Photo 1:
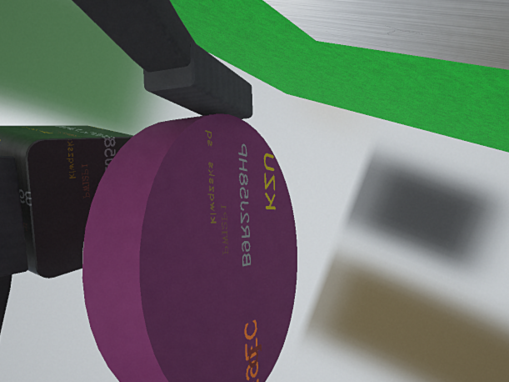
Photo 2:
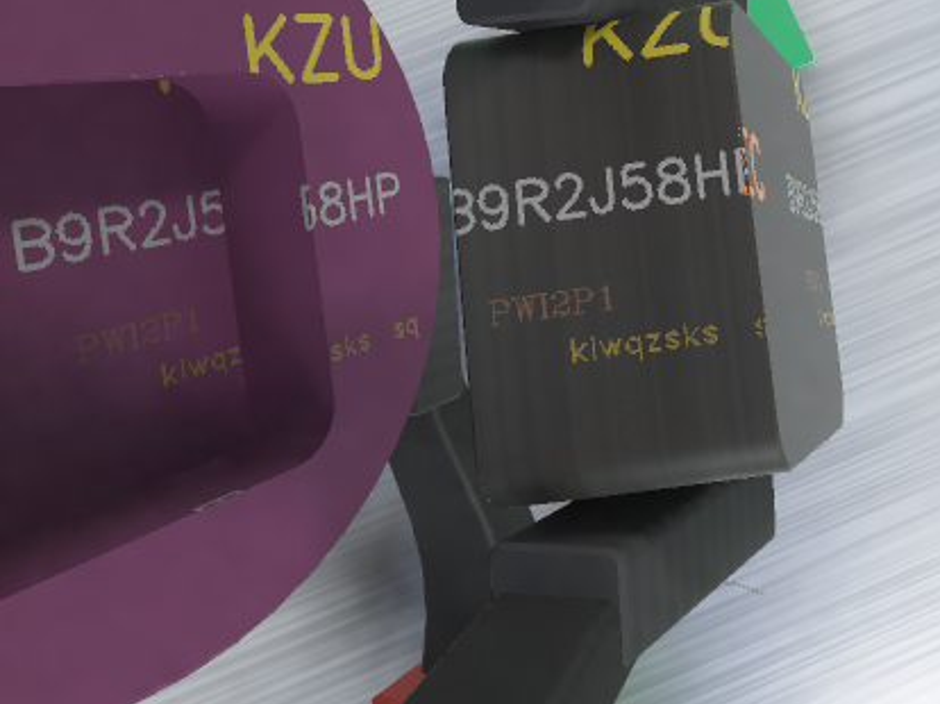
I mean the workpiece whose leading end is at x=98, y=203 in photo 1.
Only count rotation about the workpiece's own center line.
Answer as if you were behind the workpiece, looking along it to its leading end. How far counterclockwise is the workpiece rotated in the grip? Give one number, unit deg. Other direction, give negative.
-8
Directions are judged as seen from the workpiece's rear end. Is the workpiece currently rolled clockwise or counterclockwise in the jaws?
clockwise
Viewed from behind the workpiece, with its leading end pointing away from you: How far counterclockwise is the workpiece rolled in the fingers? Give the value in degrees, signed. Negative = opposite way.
-8
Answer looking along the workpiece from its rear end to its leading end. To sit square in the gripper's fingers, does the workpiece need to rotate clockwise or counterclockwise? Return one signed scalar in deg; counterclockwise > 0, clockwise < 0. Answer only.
8
